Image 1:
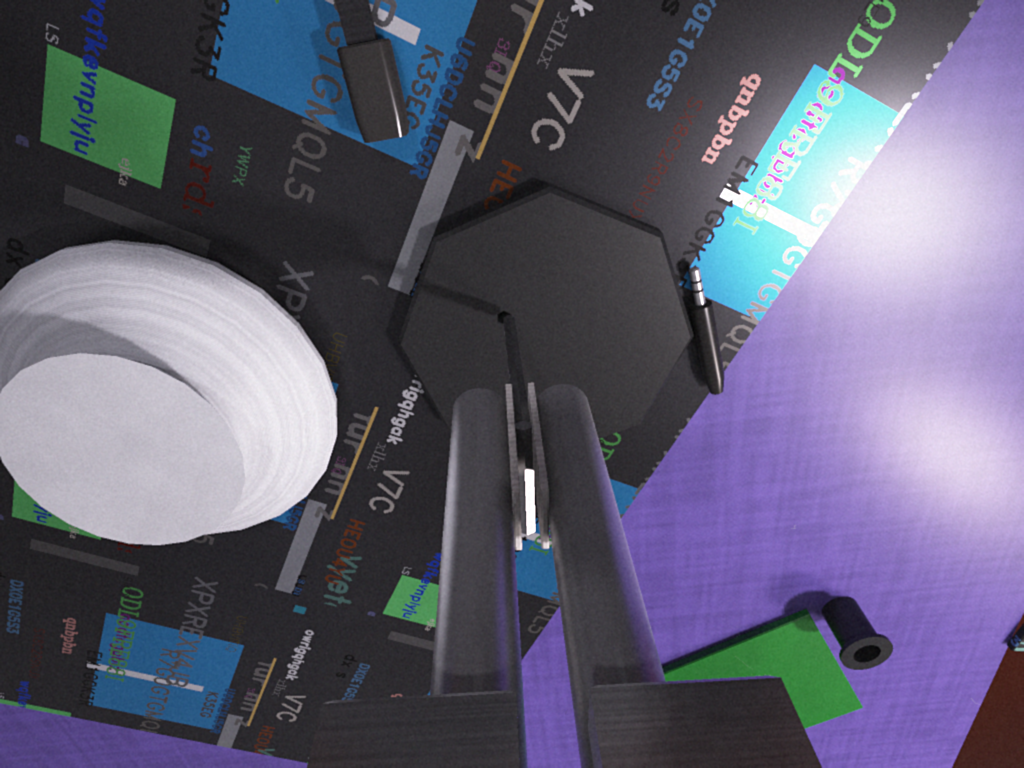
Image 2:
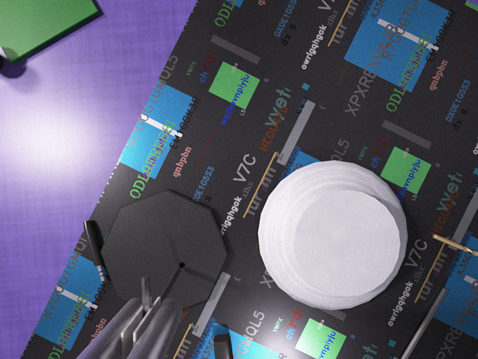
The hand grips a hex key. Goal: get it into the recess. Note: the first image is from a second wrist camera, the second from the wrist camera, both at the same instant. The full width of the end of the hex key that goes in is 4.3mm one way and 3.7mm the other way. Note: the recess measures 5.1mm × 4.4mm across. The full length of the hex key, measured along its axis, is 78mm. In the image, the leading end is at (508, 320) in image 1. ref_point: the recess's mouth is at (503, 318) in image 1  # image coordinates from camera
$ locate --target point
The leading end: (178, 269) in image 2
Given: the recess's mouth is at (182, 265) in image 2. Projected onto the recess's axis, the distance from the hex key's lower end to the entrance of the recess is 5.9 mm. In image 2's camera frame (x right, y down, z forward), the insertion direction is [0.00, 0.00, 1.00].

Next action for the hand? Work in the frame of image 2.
Swing the hex key's rear end 5 deg up in the image, pivoting on its leading end. Move the hex key 2 mm right and 2 mm up in the image. Then guide it straight in.
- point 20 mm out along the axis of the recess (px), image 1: (505, 344)
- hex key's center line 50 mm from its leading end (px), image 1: (517, 384)
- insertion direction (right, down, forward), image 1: [-0.04, -0.50, 0.86]
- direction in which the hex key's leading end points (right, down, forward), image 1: [-0.05, -0.43, 0.90]
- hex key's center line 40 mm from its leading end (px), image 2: (165, 293)
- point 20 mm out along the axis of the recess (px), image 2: (176, 273)
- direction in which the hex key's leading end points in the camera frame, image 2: [0.01, -0.08, 1.00]
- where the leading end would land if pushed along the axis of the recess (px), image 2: (180, 267)
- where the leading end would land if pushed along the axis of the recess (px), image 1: (508, 313)
